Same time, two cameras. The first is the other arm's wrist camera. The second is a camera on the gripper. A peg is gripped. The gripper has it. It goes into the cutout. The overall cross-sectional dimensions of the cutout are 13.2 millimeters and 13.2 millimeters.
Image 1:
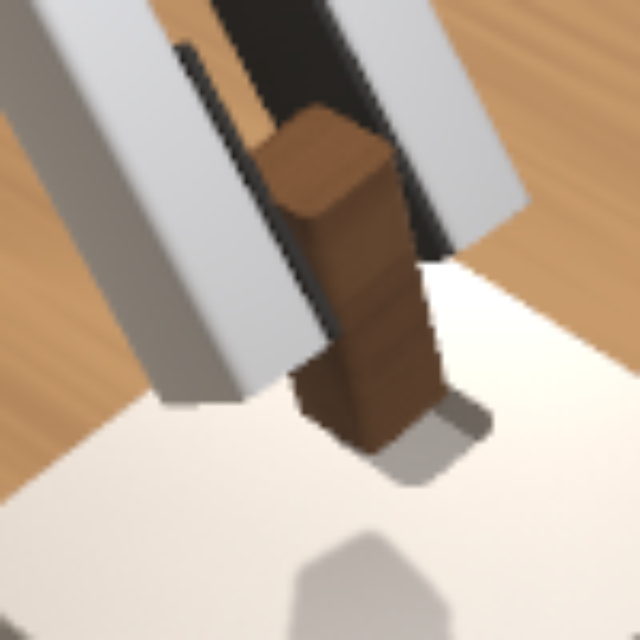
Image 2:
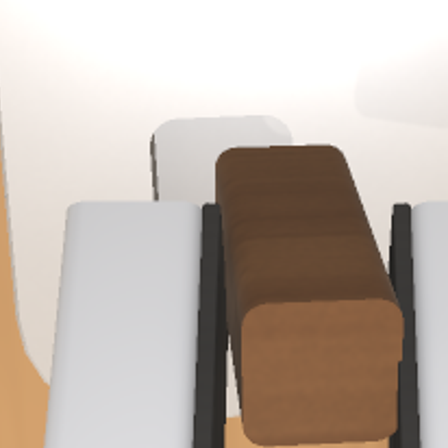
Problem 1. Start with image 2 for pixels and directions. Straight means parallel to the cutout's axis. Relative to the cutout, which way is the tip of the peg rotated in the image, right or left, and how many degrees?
Left, 5 degrees

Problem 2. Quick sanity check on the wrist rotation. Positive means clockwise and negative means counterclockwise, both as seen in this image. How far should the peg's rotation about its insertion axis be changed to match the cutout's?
-2°

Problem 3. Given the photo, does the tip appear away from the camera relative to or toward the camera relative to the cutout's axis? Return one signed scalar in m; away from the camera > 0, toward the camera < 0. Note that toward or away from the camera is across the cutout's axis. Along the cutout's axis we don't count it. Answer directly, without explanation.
-0.0005

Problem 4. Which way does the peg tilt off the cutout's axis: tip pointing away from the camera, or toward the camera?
toward

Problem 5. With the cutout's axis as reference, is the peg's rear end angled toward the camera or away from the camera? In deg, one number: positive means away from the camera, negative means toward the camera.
6
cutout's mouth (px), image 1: (411, 425)
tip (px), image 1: (373, 398)
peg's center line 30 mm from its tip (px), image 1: (315, 173)
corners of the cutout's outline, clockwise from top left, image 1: (318, 429), (408, 357), (504, 421), (415, 495)
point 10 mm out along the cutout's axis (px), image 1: (409, 356)
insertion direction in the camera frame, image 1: [0.03, 0.70, 0.71]
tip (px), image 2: (280, 207)
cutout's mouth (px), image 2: (223, 186)
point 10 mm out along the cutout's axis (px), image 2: (220, 215)
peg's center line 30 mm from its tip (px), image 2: (319, 363)
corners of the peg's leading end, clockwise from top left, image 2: (214, 147), (346, 143), (344, 264), (216, 269)
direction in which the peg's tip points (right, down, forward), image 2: [-0.11, -0.39, 0.92]
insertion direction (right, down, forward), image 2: [-0.02, -0.28, 0.96]
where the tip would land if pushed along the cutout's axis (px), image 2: (280, 183)
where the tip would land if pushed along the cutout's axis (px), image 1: (375, 454)
